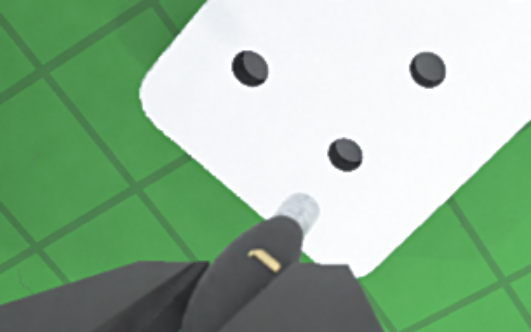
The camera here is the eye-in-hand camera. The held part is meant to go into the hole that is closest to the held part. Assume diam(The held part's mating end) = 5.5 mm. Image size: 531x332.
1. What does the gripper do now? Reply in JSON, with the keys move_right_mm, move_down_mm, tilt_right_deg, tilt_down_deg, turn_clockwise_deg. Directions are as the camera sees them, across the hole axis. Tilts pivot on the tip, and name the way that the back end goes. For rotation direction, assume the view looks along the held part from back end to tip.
{"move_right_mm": 0.0, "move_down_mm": 0.2, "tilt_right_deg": 0, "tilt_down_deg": 0, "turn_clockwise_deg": 0}
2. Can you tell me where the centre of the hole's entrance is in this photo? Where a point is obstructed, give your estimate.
(345,155)
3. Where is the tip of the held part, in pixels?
(302,209)
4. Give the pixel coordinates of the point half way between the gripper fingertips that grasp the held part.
(249,276)
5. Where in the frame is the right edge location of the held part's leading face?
(320,209)
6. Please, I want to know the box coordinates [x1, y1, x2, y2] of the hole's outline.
[327, 137, 363, 172]
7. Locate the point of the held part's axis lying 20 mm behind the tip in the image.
(259,265)
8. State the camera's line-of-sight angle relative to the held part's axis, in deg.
27
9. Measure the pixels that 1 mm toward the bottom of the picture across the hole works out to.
5.6
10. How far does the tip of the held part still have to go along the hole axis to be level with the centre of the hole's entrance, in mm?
26.9 mm
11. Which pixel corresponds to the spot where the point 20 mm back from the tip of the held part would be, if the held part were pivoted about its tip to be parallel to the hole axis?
(258,265)
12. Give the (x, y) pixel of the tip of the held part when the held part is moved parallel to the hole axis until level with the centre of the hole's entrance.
(345,153)
